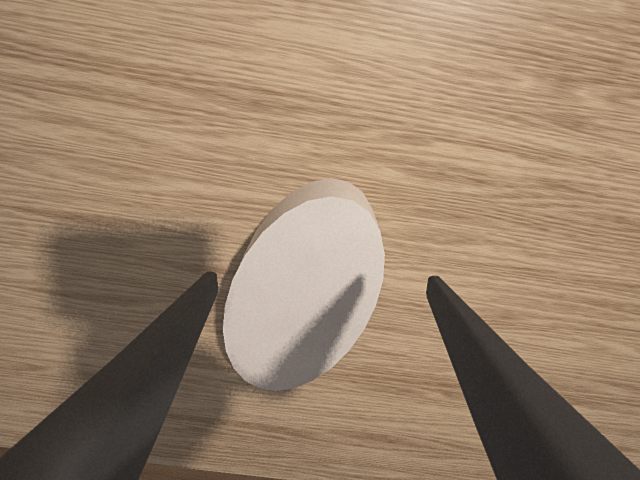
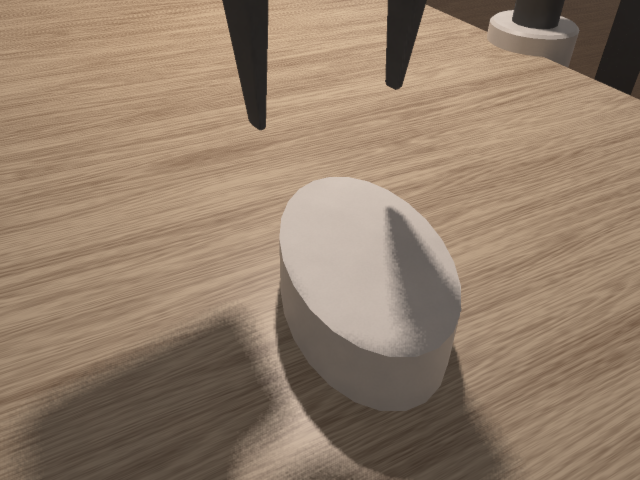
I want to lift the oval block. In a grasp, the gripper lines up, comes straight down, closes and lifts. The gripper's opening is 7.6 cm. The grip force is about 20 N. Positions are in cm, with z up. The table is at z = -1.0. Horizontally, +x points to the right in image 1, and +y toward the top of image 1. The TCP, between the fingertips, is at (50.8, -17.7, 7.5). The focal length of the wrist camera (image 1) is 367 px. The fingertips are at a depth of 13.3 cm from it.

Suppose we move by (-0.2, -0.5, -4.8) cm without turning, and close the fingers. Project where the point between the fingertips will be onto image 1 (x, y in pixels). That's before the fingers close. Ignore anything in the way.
(318, 242)

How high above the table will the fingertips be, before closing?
3.8 cm

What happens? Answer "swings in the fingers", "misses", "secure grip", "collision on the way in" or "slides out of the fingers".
misses

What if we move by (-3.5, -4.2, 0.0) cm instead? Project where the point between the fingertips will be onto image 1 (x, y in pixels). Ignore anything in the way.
(236, 371)

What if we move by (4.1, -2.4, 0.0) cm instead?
(426, 336)

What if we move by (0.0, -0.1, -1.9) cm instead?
(322, 260)

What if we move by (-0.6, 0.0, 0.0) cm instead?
(306, 283)
